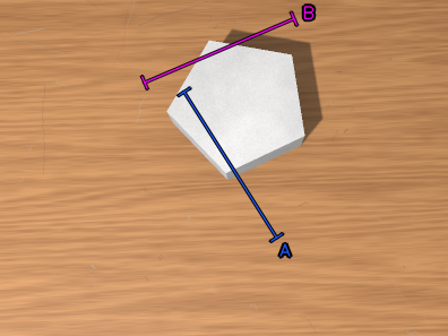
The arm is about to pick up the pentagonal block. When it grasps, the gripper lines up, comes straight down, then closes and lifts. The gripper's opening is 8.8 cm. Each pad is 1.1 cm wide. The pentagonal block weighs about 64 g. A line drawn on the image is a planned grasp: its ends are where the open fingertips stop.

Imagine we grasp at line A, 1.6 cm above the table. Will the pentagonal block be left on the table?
Yes
